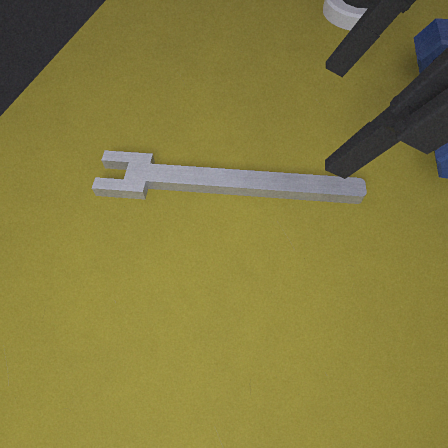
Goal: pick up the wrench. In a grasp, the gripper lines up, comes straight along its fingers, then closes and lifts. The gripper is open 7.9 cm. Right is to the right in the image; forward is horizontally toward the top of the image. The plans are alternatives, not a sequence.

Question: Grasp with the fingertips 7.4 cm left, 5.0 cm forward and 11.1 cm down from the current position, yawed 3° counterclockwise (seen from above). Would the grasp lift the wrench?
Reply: Yes.

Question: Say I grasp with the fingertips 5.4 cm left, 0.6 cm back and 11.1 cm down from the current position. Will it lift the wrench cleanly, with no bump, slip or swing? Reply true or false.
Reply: false

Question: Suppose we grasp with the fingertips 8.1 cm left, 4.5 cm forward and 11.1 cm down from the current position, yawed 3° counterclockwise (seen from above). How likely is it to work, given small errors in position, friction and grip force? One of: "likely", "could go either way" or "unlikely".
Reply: likely

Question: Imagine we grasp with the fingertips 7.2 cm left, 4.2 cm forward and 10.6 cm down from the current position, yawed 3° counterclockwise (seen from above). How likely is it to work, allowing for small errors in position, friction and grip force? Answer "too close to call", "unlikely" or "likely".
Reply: too close to call

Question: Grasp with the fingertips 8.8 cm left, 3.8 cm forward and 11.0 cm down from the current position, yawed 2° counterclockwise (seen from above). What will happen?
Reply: It's held firmly, and lifts cleanly.

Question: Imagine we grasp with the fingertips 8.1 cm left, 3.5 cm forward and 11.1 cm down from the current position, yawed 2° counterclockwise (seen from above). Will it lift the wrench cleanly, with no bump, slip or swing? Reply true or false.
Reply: true

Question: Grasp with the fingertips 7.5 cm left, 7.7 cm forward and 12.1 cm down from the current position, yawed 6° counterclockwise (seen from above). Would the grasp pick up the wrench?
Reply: No.

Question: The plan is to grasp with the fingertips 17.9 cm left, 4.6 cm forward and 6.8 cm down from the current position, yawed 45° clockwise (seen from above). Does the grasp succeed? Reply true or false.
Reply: false

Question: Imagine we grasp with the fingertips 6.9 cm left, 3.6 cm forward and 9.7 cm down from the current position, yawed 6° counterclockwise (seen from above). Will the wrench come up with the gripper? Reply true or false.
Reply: false

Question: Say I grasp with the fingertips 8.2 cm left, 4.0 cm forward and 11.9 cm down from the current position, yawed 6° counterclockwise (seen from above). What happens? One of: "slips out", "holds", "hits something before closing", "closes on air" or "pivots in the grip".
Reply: hits something before closing
